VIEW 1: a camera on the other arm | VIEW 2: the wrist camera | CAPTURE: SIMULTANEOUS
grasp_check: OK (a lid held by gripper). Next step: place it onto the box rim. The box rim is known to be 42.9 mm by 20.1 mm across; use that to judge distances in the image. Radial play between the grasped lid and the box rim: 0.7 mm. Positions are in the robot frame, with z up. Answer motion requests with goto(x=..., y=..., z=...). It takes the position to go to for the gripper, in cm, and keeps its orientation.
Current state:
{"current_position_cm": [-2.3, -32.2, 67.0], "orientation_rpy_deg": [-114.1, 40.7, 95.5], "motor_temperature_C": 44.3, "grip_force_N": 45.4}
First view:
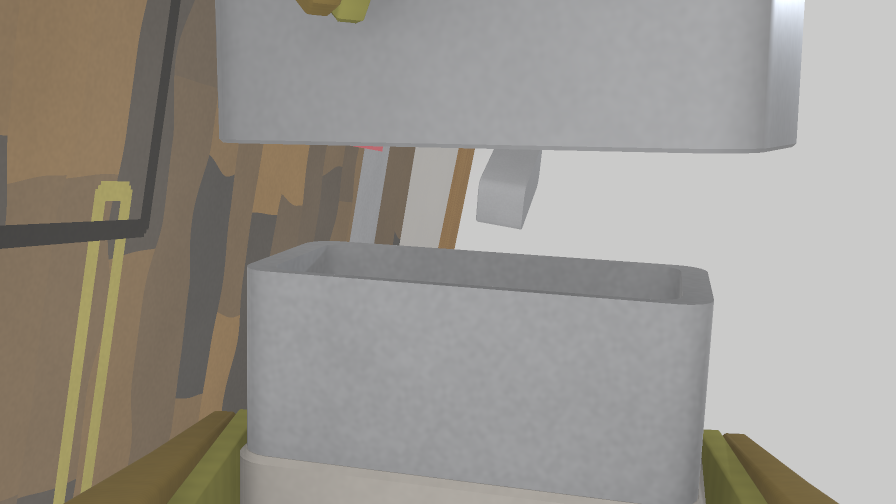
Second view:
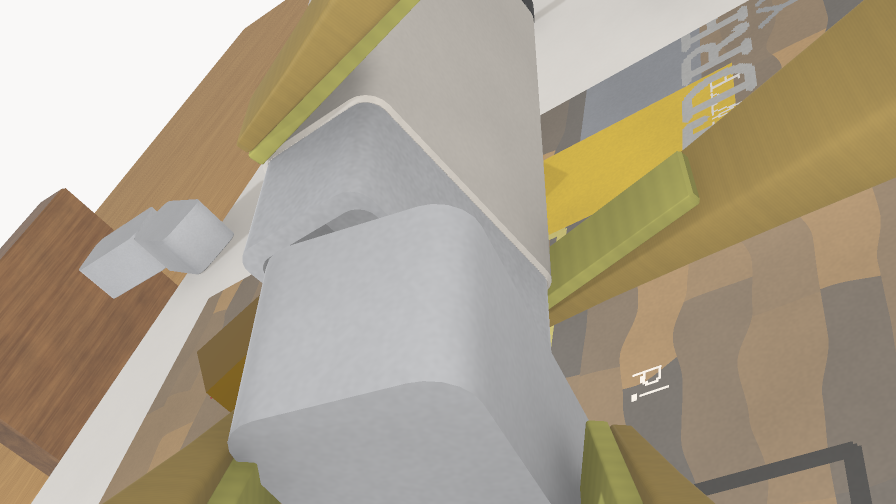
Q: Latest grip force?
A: 45.4 N

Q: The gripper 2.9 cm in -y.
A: goto(x=-2.3, y=-35.1, z=67.0)
